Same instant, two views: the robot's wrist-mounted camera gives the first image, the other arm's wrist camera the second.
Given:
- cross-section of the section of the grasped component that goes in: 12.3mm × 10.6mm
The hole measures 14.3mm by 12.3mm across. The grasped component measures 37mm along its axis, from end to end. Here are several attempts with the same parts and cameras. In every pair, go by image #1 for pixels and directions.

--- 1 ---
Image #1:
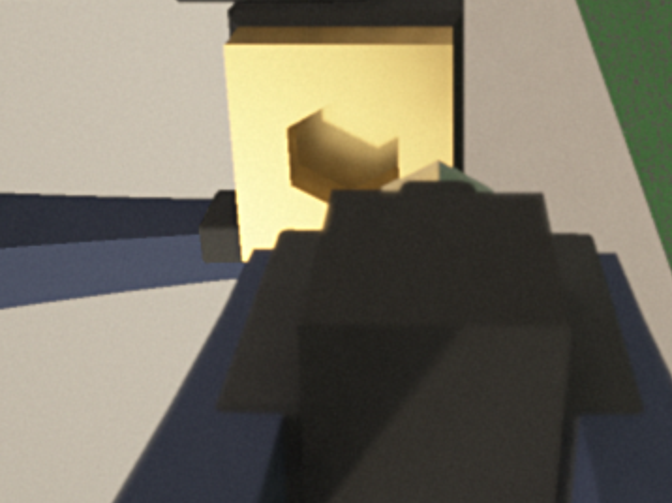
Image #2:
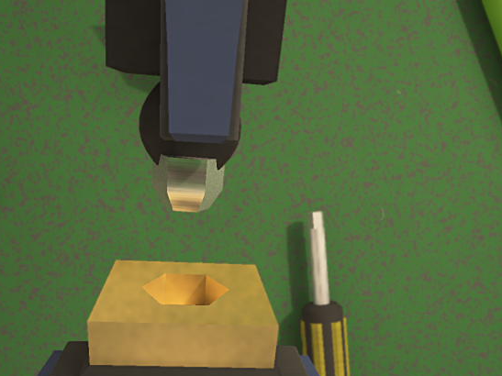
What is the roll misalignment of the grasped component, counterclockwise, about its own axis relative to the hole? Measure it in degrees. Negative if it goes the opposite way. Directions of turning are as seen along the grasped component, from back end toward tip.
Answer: -2
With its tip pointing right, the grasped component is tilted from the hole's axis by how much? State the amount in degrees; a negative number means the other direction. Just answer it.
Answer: 0
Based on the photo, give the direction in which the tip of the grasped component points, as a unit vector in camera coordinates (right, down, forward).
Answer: [-0.05, -0.36, 0.93]

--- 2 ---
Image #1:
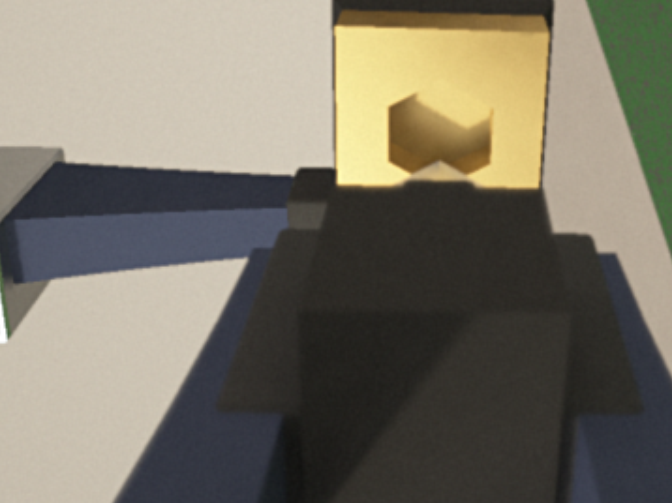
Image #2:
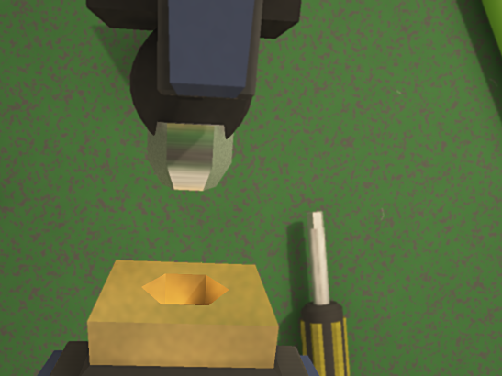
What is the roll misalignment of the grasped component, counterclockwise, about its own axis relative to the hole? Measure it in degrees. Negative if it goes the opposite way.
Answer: 0
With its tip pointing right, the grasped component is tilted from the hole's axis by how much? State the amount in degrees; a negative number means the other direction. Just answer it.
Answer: 0
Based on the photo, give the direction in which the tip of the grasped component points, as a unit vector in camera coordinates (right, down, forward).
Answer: [-0.05, -0.33, 0.94]

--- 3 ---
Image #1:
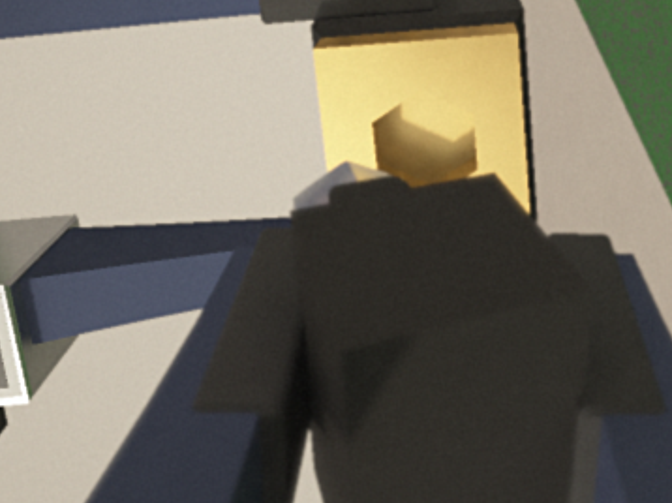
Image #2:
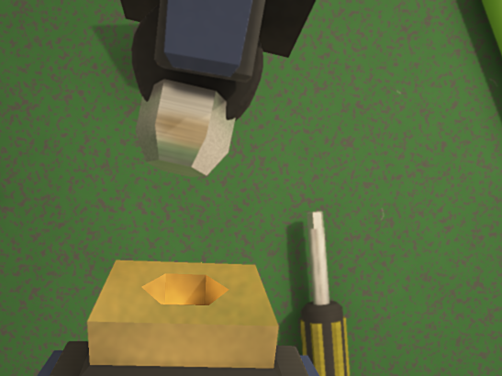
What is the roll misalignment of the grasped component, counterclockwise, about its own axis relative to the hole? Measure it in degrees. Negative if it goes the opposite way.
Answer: -3
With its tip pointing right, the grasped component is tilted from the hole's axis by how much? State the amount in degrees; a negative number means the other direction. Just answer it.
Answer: -21
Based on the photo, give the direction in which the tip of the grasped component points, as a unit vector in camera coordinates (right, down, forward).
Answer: [-0.37, -0.35, 0.86]

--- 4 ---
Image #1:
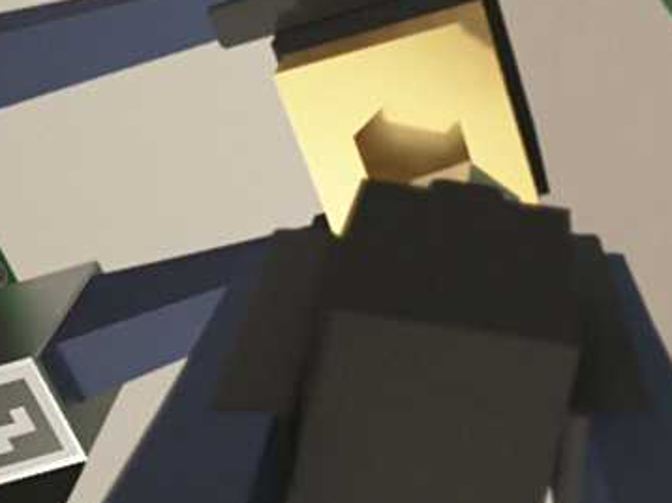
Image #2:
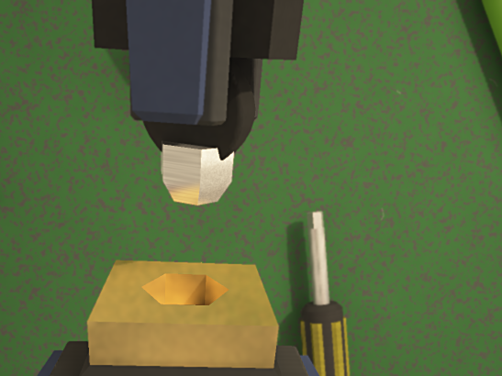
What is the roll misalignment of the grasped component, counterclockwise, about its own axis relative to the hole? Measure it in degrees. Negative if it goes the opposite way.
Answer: -24
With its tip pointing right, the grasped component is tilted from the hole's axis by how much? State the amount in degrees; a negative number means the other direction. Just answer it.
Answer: 5
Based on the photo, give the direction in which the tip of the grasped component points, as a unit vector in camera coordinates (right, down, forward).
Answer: [0.04, -0.35, 0.93]

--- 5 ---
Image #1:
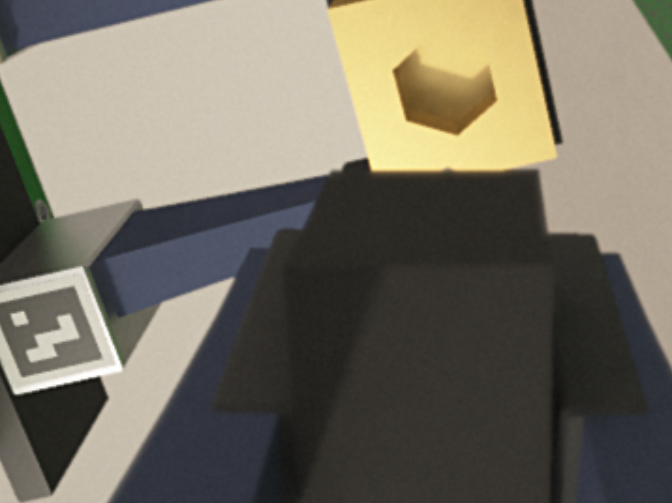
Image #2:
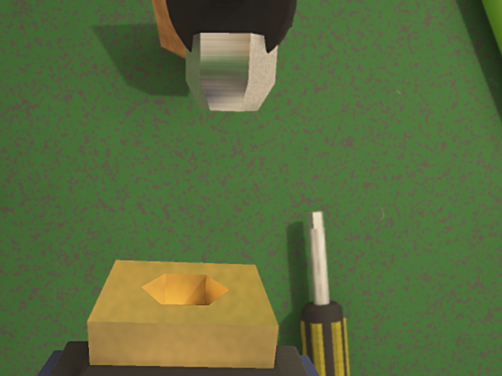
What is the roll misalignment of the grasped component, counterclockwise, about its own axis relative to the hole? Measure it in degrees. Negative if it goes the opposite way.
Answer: -12
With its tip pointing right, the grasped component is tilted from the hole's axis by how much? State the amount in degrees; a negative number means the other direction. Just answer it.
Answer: 2
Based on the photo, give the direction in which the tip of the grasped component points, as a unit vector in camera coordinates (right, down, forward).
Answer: [0.00, -0.24, 0.97]

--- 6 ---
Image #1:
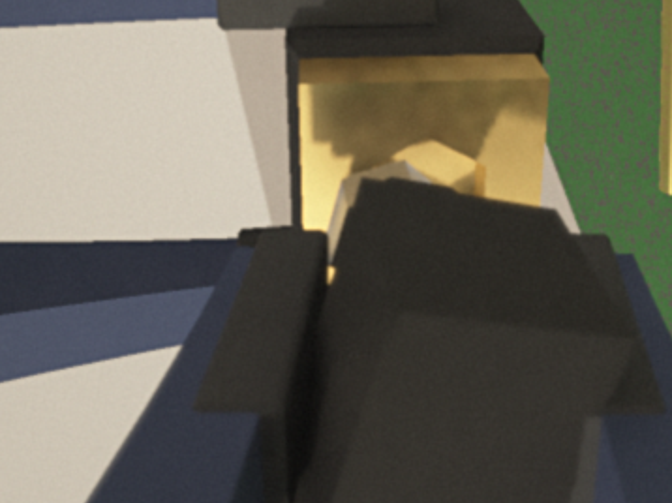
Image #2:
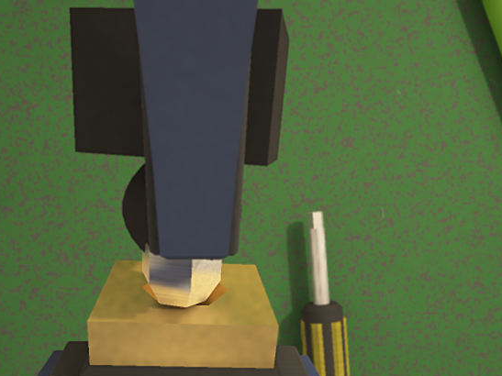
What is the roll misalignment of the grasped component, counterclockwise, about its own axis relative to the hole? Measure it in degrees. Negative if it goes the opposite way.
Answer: -15
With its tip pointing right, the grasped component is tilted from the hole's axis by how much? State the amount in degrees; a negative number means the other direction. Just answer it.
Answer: -3
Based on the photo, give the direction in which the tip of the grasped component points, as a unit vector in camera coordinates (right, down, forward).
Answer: [-0.25, -0.36, 0.90]
